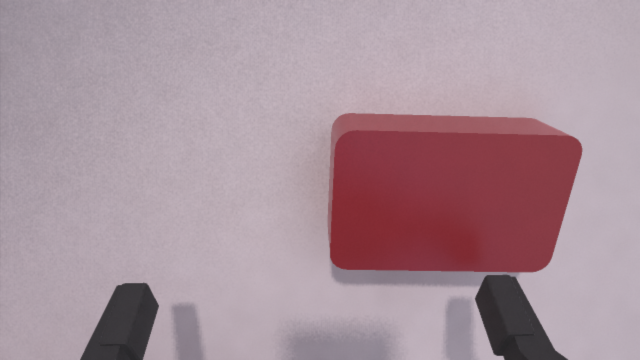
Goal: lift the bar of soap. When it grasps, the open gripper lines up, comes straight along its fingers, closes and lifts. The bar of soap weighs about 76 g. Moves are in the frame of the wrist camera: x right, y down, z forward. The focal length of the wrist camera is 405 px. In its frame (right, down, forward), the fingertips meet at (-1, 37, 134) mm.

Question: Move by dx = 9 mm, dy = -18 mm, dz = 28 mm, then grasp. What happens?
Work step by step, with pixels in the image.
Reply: Open fingertips: (206, 228) and (474, 222)
Their height above the table: 3 mm
Way in: a finger hits the bar of soap at (514, 272).
Answer: A finger hits the bar of soap on the way in.

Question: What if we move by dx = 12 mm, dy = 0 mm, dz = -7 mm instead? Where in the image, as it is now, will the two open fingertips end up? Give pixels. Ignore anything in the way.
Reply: (184, 300) and (524, 292)

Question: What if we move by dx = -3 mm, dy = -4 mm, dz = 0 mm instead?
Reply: (144, 282) and (469, 275)
